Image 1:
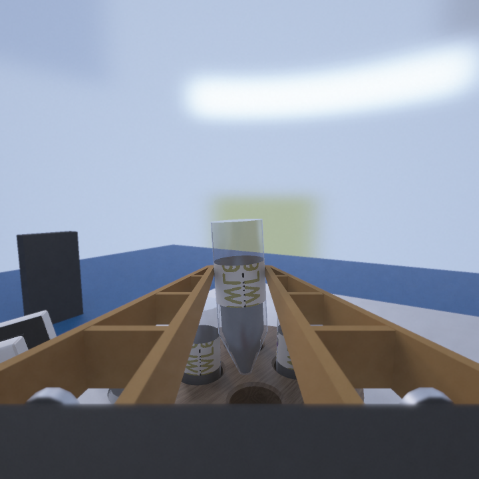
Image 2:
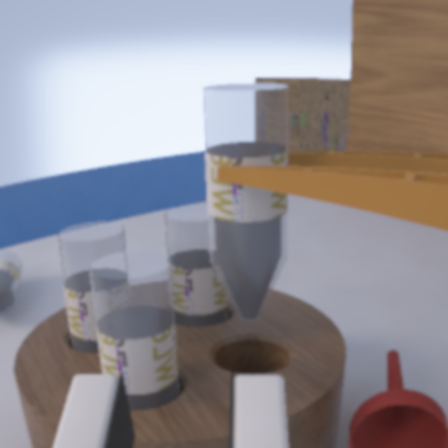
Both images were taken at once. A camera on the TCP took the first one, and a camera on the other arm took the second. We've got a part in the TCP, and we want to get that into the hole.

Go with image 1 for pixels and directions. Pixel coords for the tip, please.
[245, 371]
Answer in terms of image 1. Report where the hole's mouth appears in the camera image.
[255, 400]
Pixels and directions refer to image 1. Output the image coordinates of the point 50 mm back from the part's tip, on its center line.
[240, 288]
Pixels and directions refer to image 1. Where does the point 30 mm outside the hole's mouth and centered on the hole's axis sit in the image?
[255, 353]
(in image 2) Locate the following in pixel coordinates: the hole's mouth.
[251, 353]
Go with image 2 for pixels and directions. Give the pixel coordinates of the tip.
[249, 317]
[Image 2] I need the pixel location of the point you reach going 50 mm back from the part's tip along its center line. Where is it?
[247, 193]
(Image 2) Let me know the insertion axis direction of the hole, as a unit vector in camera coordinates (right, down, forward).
[0.00, 0.87, 0.49]
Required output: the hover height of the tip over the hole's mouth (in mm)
19 mm
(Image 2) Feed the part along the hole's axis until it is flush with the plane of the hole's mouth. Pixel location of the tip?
[249, 360]
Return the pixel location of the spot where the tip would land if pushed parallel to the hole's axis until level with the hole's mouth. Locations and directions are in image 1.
[245, 401]
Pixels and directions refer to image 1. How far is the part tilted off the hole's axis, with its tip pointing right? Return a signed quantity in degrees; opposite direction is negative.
3
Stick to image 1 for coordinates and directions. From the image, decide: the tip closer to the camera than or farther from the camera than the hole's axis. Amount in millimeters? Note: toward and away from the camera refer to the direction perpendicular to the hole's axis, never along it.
Closer, 1 mm
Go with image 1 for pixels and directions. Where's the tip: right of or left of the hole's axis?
Left
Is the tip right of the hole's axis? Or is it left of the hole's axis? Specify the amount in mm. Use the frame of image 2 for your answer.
Left, 1 mm
